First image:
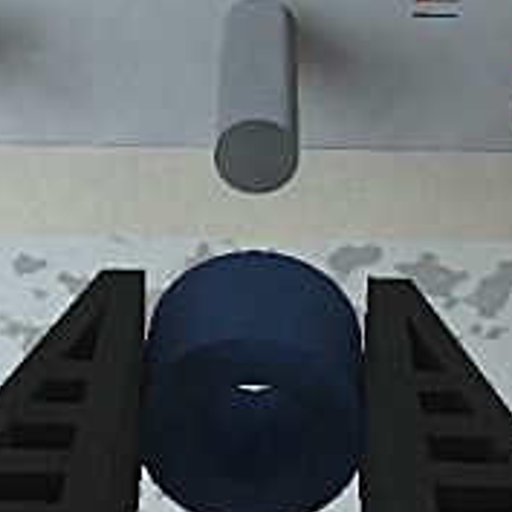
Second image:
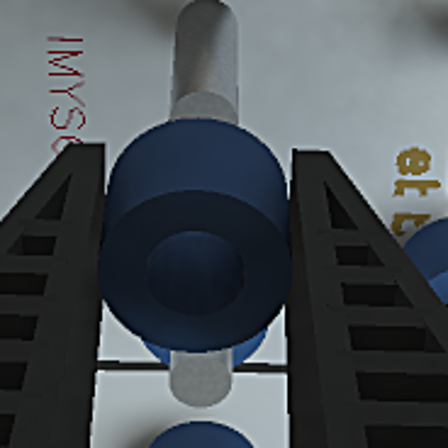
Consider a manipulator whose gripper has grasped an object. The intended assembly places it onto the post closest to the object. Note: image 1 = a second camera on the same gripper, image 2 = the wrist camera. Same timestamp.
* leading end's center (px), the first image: (254, 342)
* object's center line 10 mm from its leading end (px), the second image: (195, 250)
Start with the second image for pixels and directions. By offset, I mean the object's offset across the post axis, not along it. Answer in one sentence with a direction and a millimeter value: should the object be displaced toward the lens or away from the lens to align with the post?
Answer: It should be displaced 4 mm away from the lens.
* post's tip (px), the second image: (203, 123)
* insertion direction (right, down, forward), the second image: [0.00, -0.50, 0.86]
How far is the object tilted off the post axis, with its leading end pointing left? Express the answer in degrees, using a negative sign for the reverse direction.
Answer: 0
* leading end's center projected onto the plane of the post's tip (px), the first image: (258, 196)
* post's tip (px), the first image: (256, 157)
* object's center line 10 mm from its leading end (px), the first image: (252, 407)
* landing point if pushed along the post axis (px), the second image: (202, 89)
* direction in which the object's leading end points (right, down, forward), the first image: [-0.01, -0.54, 0.84]
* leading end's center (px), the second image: (197, 196)
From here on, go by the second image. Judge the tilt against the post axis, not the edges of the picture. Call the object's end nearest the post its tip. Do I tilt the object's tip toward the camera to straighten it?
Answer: No.
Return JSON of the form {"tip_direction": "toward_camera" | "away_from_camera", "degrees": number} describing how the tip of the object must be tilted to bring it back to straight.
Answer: {"tip_direction": "away_from_camera", "degrees": 2}
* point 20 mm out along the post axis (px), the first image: (253, 267)
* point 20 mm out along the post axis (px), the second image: (200, 207)
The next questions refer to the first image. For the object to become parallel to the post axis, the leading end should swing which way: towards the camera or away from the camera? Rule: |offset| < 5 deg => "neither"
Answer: neither
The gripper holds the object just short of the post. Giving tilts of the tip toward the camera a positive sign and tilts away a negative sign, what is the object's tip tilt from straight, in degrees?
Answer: -2°
